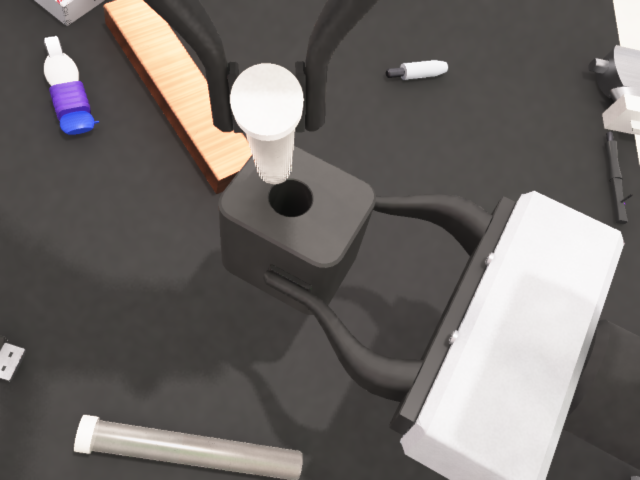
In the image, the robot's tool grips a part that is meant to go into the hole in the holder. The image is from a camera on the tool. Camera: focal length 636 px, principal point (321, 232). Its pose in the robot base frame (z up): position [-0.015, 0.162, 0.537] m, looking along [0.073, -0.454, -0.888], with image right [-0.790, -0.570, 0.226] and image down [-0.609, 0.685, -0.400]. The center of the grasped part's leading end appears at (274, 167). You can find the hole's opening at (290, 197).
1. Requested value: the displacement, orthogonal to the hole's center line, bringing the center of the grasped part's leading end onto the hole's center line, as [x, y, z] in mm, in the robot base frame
[-9.6, 2.7, 1.4]
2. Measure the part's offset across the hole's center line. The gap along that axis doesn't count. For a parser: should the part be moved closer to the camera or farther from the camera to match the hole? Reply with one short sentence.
It should be moved closer to the camera.
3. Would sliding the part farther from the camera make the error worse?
Yes
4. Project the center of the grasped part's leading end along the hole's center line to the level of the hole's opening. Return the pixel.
(273, 178)
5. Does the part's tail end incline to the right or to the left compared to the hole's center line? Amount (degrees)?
Left, 0.9°
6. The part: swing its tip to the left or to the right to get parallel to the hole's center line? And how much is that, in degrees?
Left, 0.9°
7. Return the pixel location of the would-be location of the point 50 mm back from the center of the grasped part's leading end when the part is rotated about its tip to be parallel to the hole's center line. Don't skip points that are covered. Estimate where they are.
(282, 65)
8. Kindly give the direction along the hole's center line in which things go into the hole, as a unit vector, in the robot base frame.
[-0.14, 0.00, -0.99]
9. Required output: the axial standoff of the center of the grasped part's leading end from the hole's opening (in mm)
6.8 mm
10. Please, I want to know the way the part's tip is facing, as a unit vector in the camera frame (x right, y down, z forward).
[-0.06, 0.04, 1.00]
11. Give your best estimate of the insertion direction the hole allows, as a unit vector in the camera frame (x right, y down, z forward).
[-0.11, 0.48, 0.87]
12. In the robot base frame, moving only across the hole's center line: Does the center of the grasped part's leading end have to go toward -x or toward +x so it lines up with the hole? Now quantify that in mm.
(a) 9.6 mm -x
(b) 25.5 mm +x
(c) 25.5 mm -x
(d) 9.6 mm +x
a
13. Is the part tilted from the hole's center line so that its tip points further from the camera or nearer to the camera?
Further
